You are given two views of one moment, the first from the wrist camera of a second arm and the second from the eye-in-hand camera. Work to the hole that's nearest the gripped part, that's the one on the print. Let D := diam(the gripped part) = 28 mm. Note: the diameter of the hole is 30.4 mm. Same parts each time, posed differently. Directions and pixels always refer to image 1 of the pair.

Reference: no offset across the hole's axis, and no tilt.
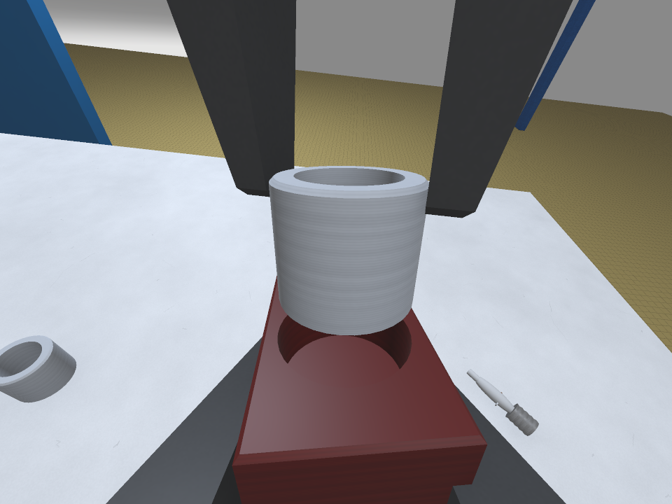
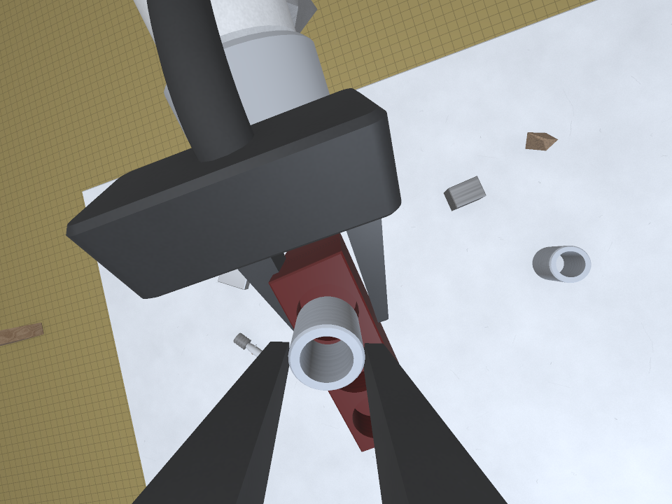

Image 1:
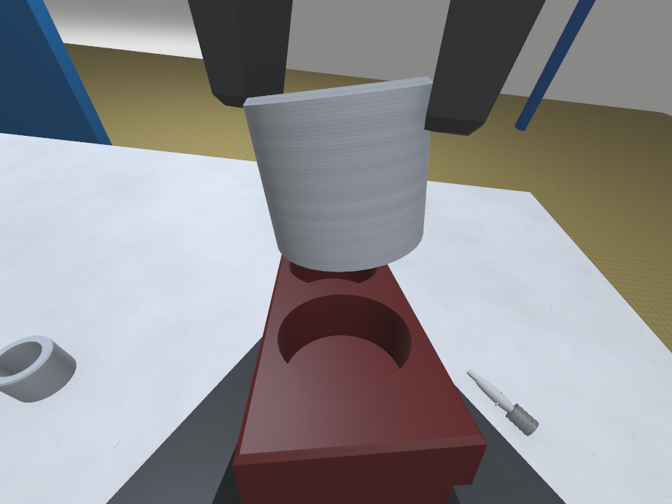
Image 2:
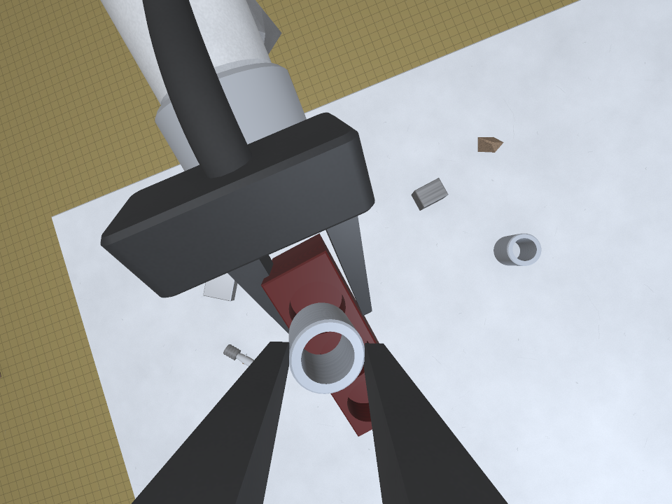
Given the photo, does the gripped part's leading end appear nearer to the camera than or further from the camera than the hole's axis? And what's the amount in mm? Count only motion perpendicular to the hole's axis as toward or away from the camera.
0.6 mm further
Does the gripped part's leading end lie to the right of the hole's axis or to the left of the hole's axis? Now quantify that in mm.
0.2 mm right
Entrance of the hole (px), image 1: (344, 330)
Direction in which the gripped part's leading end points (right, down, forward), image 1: [0.10, 0.85, 0.52]

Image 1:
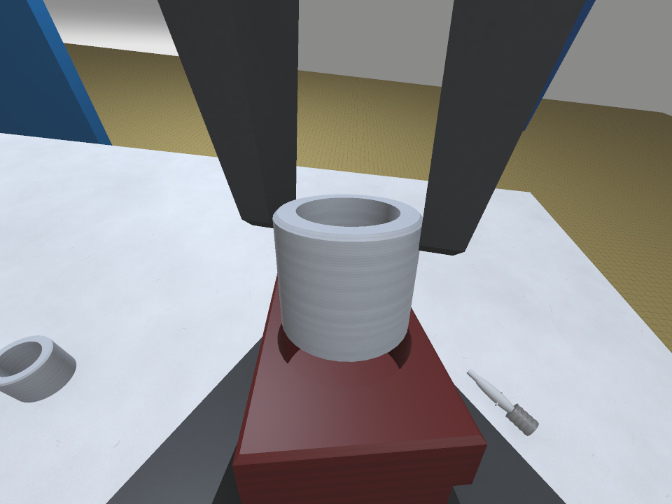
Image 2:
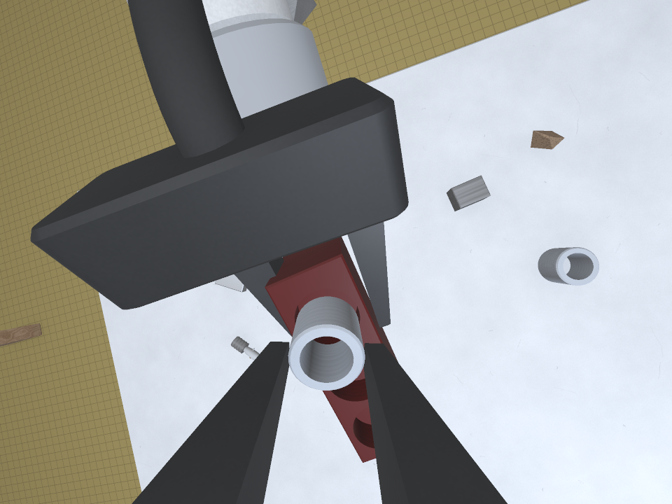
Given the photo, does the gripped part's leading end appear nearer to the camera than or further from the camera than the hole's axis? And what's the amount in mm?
0.4 mm further
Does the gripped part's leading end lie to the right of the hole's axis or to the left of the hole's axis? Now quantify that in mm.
0.0 mm
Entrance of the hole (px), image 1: (344, 330)
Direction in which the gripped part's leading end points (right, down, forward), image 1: [-0.01, 0.91, 0.42]

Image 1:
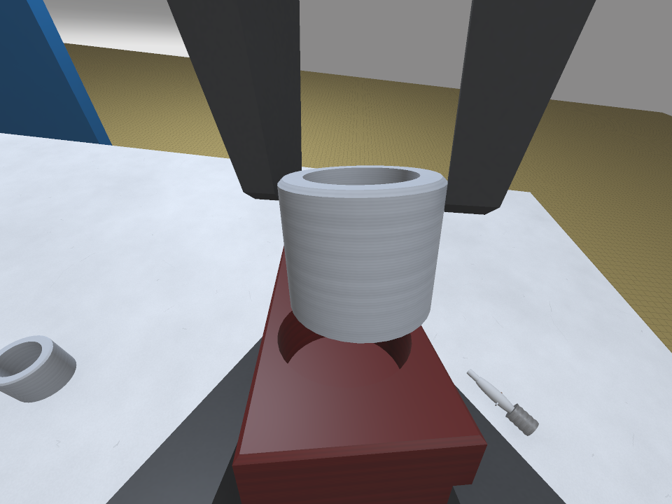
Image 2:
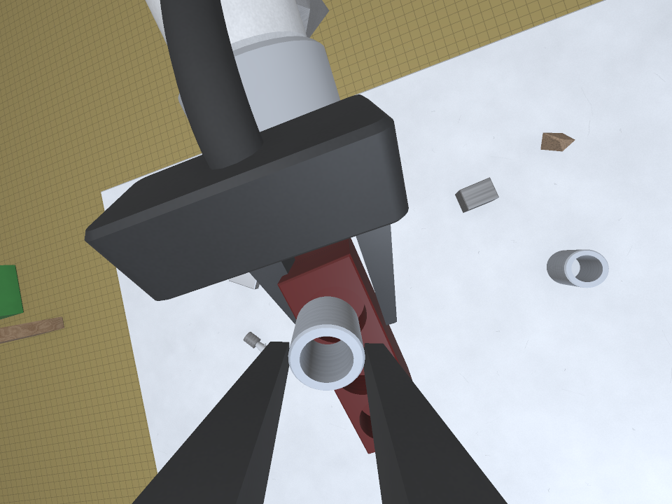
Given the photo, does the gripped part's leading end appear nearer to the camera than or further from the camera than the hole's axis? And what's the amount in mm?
2.2 mm nearer
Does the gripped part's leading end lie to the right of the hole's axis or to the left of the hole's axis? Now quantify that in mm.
2.9 mm right
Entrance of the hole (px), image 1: (344, 330)
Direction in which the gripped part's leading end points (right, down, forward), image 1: [0.03, 0.91, 0.40]
